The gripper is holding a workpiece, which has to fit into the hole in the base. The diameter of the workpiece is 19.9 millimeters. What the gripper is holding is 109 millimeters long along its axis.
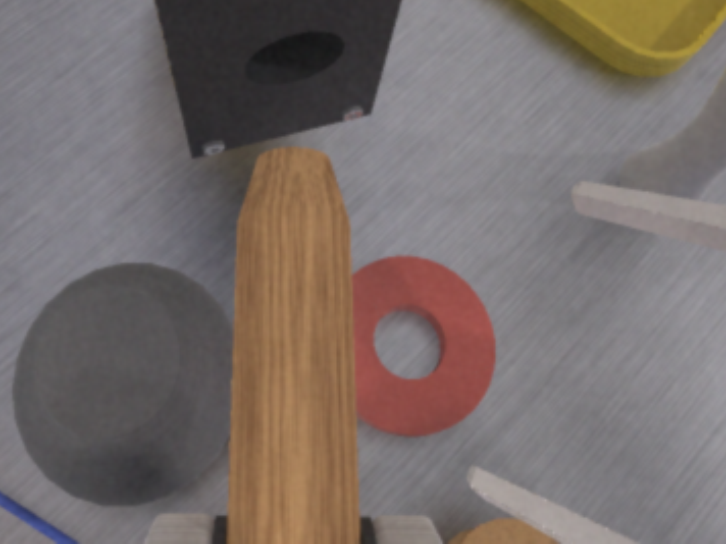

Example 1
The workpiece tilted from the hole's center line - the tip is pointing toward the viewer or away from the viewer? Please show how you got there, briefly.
If it were straight, the workpiece would be seen about 71° from end-on
It's seen about 69° from end-on
Its back end leans 71 - 69 = 2° toward the viewer, so its tip points away from the viewer
Answer: away
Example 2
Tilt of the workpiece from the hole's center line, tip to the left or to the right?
right
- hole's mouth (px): (294, 59)
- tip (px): (293, 160)
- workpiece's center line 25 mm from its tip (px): (293, 299)
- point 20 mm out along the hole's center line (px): (323, 150)
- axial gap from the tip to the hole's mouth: 21.4 mm
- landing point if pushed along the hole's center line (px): (264, 60)
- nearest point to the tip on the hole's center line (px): (325, 157)
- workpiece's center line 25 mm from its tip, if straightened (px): (333, 294)
